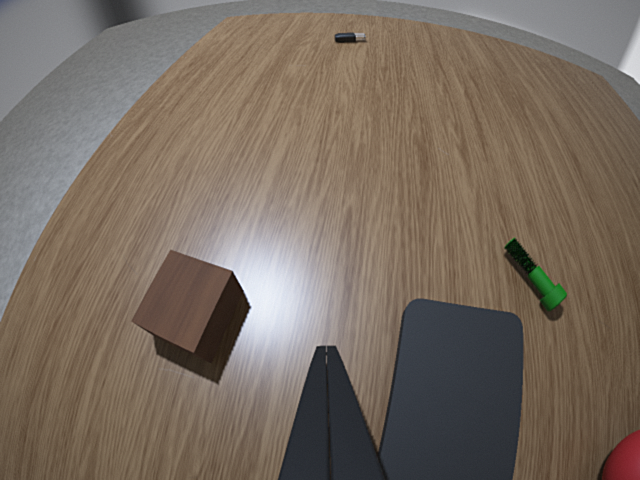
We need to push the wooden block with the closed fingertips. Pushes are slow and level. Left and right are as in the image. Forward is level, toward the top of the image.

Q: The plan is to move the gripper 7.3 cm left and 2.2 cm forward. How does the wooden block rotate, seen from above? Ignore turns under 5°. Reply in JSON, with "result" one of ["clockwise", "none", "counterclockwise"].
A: {"result": "none"}

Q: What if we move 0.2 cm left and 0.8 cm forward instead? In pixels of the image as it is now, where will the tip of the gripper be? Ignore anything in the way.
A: (322, 337)

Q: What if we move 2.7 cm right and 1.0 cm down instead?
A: (374, 353)
